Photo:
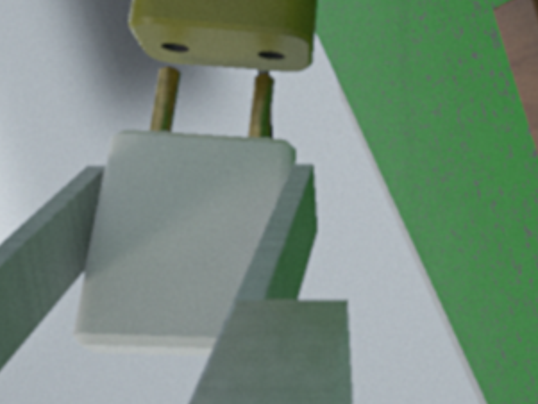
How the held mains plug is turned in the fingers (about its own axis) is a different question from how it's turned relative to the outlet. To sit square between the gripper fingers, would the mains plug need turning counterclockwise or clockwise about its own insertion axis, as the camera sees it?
Counterclockwise
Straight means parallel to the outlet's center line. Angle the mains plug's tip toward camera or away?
toward
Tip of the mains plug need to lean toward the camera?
Yes
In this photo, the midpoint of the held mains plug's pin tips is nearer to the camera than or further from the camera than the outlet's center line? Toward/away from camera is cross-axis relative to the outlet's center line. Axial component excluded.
further
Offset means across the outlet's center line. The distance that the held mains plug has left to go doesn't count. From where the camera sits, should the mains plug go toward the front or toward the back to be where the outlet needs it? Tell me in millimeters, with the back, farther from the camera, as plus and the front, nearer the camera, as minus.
-4.8 mm
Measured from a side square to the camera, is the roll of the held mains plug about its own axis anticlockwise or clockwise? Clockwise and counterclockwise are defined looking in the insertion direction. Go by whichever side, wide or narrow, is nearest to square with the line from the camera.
anticlockwise
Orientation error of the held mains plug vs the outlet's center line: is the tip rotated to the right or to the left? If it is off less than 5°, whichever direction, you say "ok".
ok
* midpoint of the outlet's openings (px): (223, 51)
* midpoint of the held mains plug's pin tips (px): (218, 73)
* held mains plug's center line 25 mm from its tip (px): (202, 189)
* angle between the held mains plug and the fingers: 46°
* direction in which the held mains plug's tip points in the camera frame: [0.01, -0.90, 0.44]
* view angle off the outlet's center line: 71°
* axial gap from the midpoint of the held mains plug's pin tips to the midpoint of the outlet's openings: 3.2 mm
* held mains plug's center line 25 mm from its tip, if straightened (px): (203, 194)
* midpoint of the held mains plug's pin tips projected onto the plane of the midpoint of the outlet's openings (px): (219, 58)
